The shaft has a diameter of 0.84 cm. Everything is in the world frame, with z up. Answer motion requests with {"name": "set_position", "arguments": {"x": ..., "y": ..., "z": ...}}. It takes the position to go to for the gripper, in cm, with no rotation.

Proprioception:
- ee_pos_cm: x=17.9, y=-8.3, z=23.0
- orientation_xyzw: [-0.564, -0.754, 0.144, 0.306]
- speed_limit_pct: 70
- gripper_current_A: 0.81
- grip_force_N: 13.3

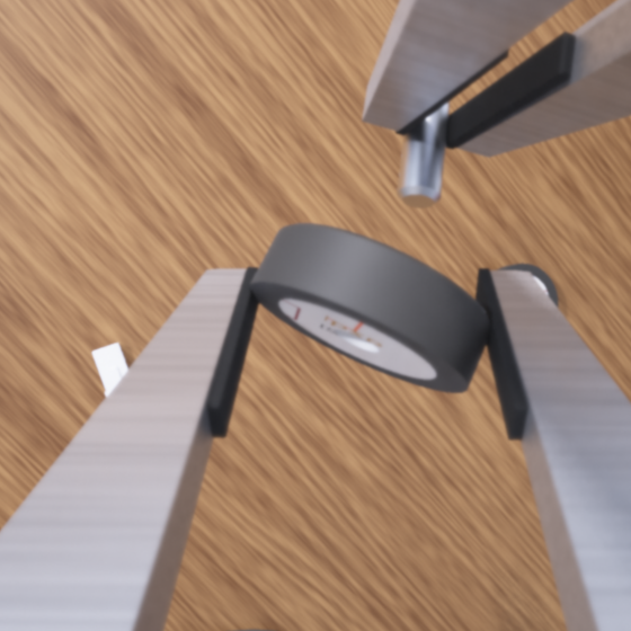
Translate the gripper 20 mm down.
{"name": "set_position", "arguments": {"x": 17.9, "y": -8.3, "z": 21.0}}
